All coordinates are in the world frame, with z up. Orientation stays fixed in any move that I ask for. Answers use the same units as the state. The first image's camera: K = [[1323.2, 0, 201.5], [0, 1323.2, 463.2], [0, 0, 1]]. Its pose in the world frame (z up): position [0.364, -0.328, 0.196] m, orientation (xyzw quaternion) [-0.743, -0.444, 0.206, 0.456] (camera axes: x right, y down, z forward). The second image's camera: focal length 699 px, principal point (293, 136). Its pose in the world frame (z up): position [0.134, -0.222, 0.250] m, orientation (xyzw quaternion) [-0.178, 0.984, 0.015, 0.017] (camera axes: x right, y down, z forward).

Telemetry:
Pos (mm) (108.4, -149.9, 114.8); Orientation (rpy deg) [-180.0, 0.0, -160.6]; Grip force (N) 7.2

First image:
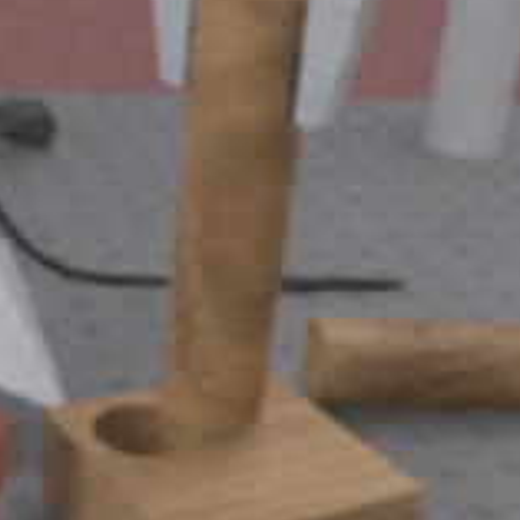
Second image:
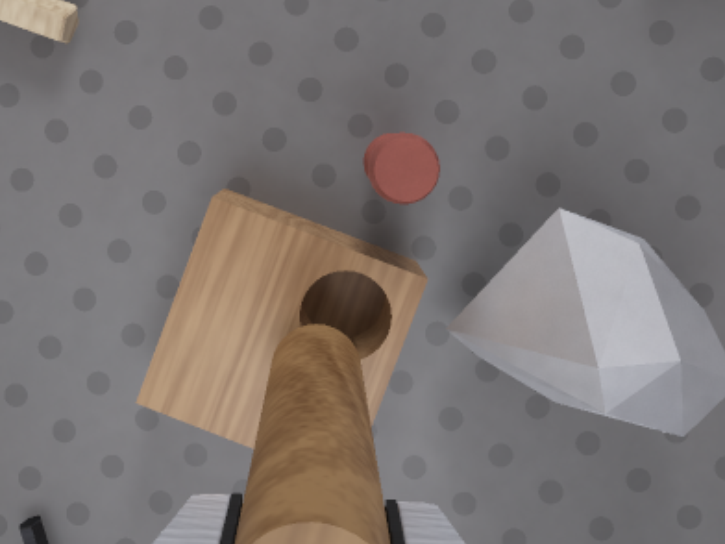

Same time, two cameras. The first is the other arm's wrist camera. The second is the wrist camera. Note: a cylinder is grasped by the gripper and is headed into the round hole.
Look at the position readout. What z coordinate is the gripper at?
114.8
